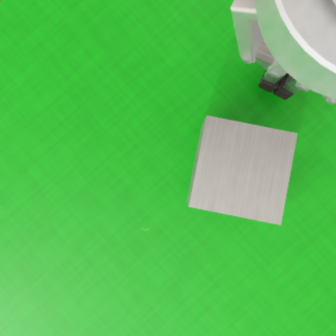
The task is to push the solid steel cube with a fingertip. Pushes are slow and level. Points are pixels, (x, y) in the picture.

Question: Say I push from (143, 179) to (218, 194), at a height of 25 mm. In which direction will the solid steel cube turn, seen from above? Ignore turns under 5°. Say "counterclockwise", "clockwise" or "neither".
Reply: counterclockwise
